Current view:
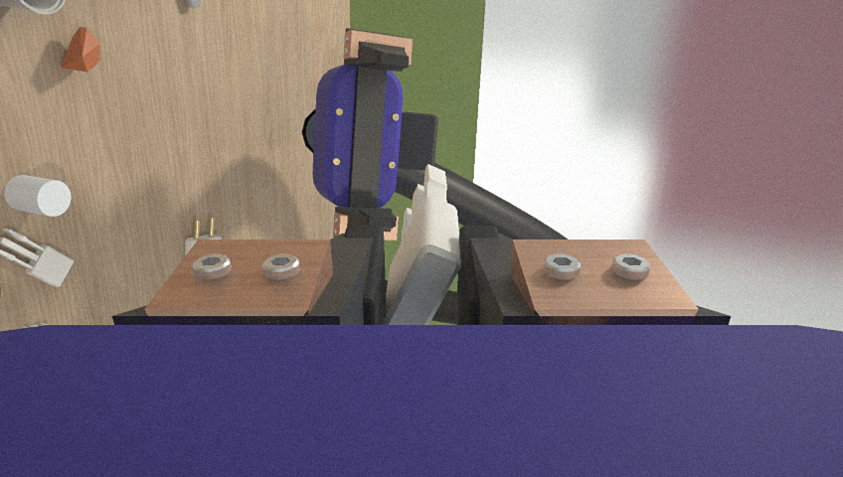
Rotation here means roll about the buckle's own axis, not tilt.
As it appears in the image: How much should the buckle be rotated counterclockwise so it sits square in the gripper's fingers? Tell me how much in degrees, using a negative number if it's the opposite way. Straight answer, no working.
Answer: 24
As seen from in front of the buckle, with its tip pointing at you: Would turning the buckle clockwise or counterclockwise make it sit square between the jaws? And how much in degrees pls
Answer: clockwise, 24°
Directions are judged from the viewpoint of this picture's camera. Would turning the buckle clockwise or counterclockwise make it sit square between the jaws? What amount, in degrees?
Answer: counterclockwise, 24°
